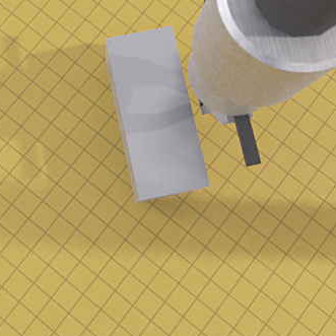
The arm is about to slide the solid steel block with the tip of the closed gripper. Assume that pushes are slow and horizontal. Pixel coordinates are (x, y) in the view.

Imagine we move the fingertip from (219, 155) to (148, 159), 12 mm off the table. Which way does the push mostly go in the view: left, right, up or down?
left

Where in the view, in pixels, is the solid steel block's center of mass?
(153, 117)

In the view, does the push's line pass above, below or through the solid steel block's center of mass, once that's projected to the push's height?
Below it

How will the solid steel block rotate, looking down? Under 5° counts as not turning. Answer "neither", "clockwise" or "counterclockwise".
clockwise
